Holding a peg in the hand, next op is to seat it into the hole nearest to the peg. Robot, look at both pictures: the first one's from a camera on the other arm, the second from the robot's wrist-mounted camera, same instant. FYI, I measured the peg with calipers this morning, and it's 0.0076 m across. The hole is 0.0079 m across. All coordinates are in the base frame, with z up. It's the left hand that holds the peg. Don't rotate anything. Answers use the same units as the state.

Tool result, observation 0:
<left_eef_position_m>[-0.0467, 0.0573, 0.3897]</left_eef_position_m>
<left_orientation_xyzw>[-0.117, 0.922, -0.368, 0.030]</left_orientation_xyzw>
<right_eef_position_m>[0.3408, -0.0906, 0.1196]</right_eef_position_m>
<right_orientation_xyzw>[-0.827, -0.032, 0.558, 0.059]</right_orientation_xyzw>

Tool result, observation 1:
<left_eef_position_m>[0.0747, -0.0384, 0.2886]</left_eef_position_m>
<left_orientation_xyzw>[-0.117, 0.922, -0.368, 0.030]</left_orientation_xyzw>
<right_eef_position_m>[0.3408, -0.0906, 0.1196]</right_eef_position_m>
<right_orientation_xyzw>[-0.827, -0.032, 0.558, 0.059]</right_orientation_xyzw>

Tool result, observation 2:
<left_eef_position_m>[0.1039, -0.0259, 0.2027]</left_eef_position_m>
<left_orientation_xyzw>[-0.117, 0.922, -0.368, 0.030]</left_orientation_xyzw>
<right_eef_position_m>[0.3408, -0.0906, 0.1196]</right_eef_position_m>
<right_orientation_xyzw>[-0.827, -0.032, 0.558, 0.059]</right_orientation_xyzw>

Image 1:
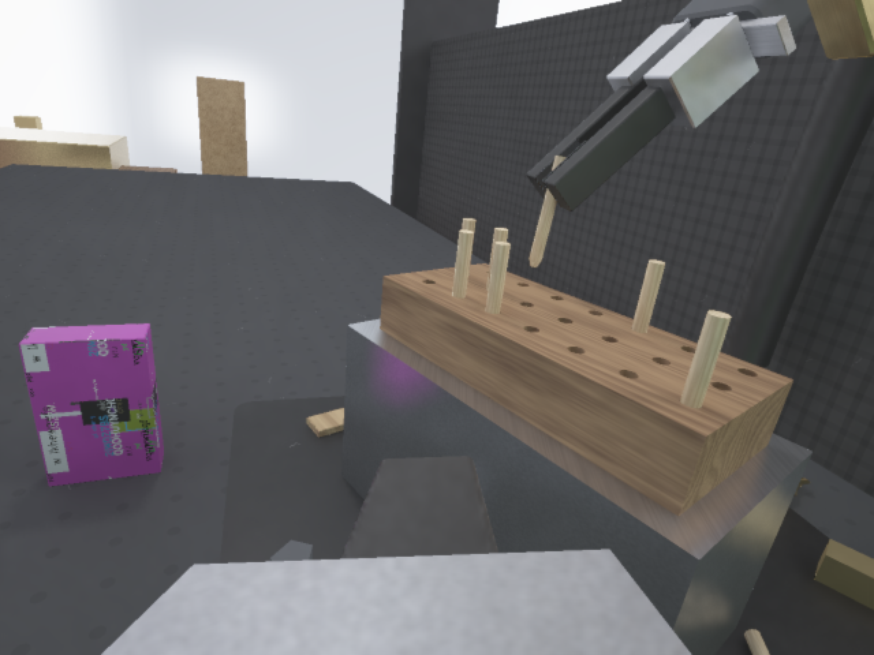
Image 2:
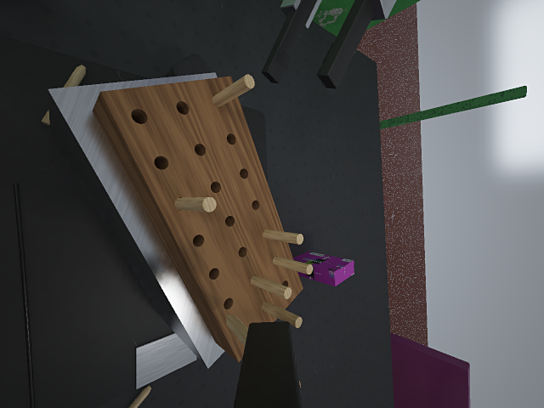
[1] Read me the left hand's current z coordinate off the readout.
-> 0.2027 m
